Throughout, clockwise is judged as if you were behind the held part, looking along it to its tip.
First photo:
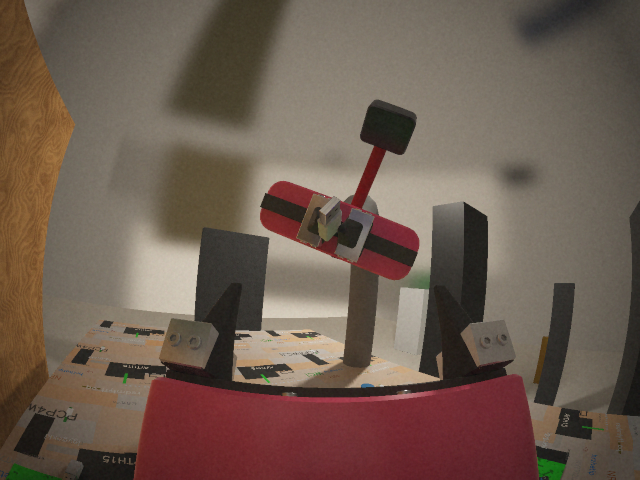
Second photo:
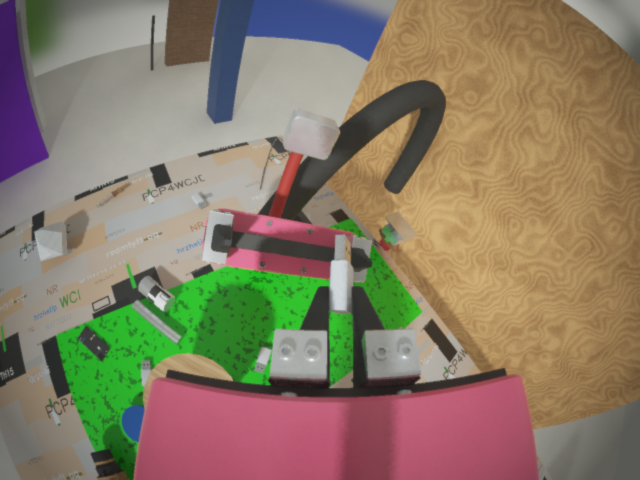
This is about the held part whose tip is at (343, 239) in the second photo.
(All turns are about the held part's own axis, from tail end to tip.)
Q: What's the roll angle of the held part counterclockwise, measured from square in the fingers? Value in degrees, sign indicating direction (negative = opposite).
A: 18
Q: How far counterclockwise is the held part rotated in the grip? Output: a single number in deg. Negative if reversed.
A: 18
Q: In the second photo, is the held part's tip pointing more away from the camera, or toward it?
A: Away
